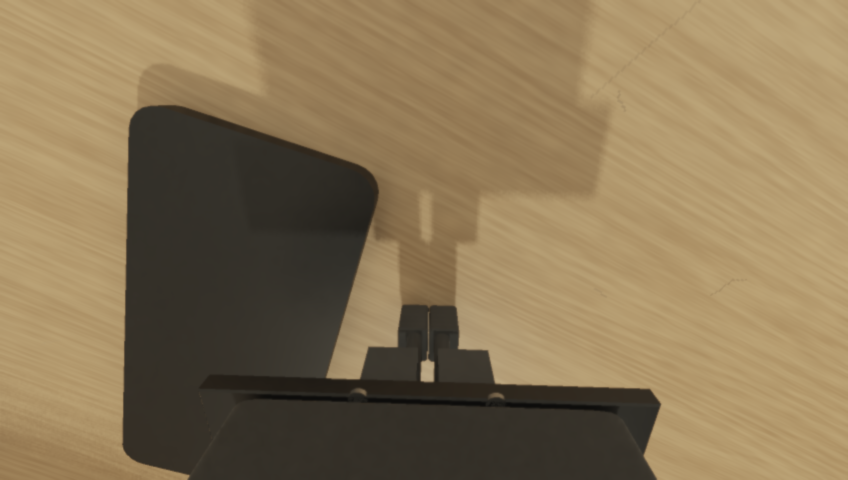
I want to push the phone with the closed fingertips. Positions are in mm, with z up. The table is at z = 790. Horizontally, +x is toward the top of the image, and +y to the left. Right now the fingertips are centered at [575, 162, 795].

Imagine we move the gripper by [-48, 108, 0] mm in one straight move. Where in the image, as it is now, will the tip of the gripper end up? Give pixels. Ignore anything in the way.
[184, 409]

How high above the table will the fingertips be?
5 mm

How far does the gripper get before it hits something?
About 28 mm

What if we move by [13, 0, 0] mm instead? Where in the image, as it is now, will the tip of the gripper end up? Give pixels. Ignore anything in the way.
[428, 289]
